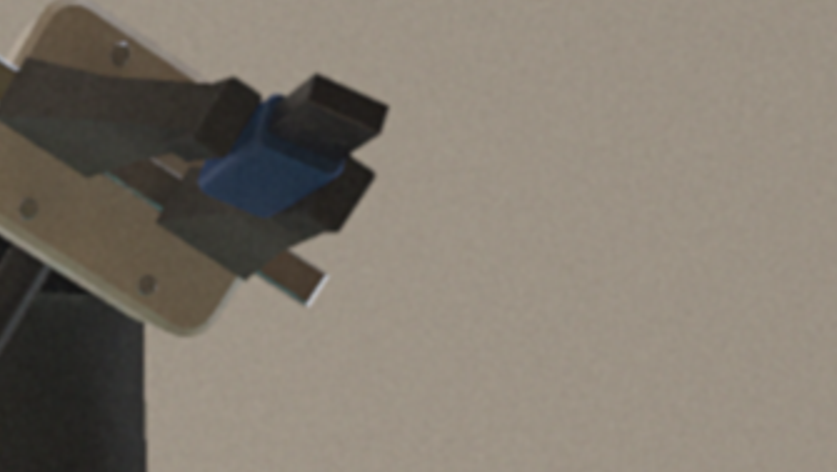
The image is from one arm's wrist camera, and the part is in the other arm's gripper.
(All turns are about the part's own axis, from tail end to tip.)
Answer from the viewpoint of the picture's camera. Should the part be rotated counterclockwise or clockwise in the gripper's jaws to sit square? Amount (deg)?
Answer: 11° clockwise
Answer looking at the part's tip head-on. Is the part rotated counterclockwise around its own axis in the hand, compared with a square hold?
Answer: yes
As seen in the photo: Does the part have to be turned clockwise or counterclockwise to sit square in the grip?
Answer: clockwise
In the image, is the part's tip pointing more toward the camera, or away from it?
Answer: toward
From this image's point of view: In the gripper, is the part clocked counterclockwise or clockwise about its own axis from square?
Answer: counterclockwise
